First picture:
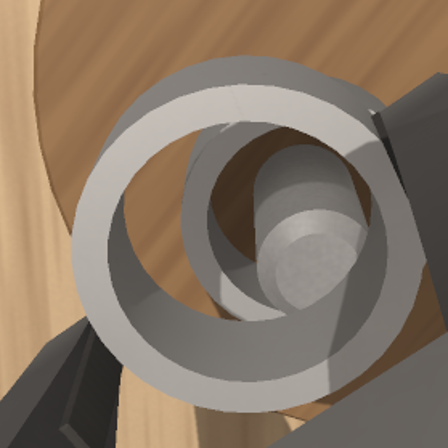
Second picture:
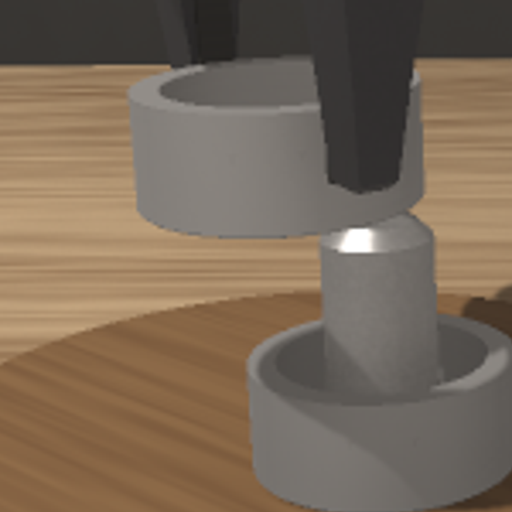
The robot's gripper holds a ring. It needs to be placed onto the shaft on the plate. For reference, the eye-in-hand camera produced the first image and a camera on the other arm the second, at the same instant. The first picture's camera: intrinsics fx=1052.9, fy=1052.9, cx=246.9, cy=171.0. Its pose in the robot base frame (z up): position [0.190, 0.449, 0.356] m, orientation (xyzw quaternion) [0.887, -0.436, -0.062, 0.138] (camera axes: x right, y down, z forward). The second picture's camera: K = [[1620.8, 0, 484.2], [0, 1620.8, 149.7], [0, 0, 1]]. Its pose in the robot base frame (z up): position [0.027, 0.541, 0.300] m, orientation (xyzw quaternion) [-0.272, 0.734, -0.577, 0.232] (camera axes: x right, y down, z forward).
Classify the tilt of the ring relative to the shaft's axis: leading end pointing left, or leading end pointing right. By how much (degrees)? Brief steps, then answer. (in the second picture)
Leading end at (282, 198)
10 mm back along its center line: (277, 111)
If it were straight, that would be at (277, 110)
The difference has a component of 0.1 px left
At about 9.13 px/mm, that's 0.1 / 9.13 = 0.0 mm
Its tail end leans asin(0.0 / 10) = 0° that way
Final answer: 0°
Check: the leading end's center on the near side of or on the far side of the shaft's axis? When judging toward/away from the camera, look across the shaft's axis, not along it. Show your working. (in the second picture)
The second picture: leading end at (282, 198), shaft at (376, 219)
The first picture: leading end at (247, 208), shaft at (318, 273)
Let g be the gap along the axis, d the offset away from the second picture's camera, and s the offset to the right in the second picture
s ≈ -10.5 mm
In the second picture it looks 2.9 mm out along the axis: 0.96 g + 0.27 d + 0.01 s = 2.9
In the first picture it looks -5.9 mm across the axis (right is positive): 1.0 d - 0.02 s = -5.9
Solving: g = 4.8 mm, d = -6.1 mm
Final answer: Near side
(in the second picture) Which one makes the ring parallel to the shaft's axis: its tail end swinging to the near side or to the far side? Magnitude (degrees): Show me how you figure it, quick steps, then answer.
If it were straight, the ring would be seen about 75° from end-on
It's seen about 75° from end-on
Its tail end leans 75 - 75 = 0°
Final answer: 0°
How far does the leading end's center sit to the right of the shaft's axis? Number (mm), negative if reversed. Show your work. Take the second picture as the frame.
Leading end at (282, 198), shaft at (376, 219)
Gap along the axis ≈ 4.7 mm
Pushed straight on, it lands at (284, 239)
Its miss has a component of 92.1 px left
Scale that way ≈ 8.77 px/mm
Offset = 92.1 / 8.77 = 10.5 mm
Final answer: -10.5
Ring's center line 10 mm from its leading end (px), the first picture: (247, 244)
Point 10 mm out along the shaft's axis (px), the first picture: (326, 312)
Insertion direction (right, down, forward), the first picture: [-0.01, -0.30, 0.95]
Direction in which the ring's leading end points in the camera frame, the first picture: [0.00, -0.30, 0.95]
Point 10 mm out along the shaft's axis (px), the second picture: (372, 136)
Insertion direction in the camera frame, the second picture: [0.03, 0.97, 0.23]
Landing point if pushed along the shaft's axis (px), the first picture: (247, 193)
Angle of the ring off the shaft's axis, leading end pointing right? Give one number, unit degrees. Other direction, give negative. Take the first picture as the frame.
+1
